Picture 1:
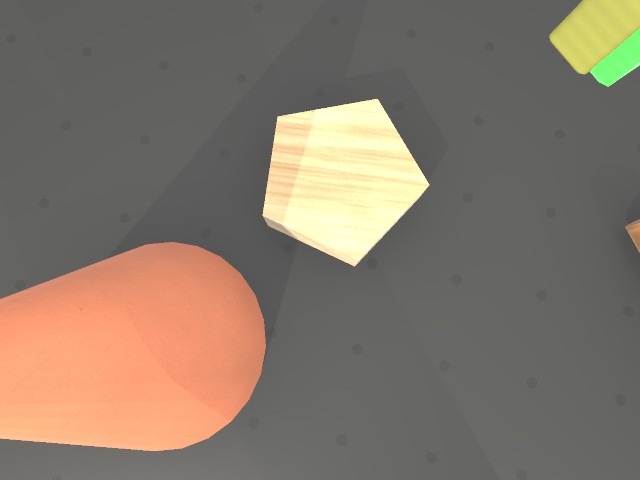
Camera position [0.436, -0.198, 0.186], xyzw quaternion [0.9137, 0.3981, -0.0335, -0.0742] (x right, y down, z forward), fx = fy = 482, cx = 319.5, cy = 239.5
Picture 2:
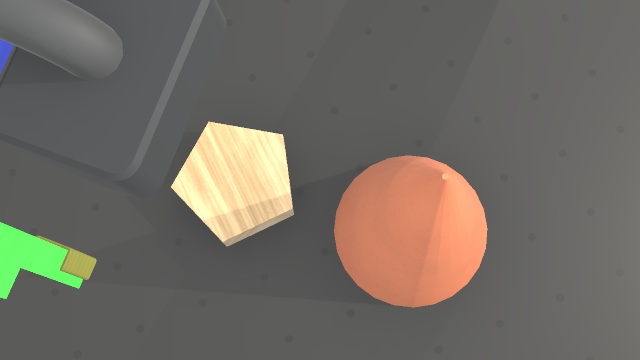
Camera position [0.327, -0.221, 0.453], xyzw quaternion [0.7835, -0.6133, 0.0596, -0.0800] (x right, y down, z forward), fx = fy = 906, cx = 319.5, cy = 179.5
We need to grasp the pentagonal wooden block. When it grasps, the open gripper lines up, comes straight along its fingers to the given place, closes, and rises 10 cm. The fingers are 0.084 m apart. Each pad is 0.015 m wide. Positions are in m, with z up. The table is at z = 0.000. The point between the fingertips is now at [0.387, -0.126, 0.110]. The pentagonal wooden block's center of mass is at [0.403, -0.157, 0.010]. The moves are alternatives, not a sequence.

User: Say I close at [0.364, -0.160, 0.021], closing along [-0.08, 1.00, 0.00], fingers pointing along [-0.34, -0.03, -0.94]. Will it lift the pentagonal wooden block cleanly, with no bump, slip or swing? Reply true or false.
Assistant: false

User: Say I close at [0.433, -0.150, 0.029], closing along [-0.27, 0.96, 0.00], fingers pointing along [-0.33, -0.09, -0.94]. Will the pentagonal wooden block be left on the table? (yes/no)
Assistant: yes

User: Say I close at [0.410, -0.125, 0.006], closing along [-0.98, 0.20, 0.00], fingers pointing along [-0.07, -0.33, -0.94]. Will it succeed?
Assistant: No
